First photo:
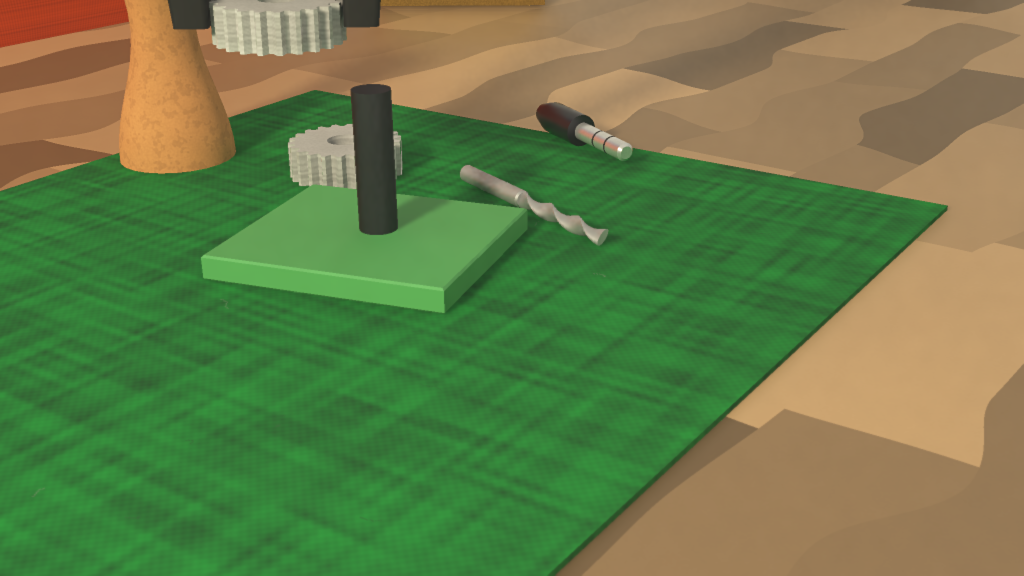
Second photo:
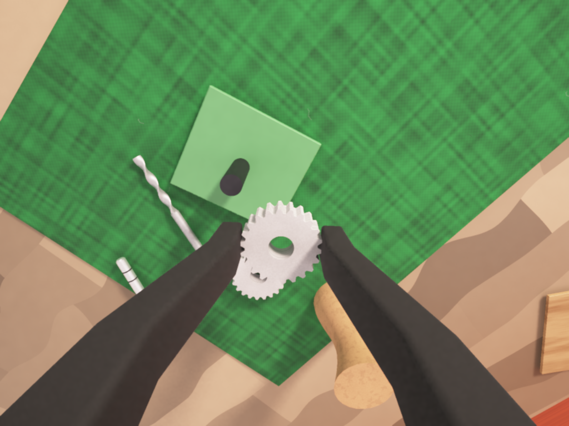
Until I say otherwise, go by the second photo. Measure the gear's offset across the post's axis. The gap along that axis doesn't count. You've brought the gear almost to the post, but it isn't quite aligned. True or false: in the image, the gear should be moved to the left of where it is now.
True
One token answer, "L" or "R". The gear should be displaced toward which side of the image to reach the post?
L
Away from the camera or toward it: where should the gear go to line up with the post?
Toward it
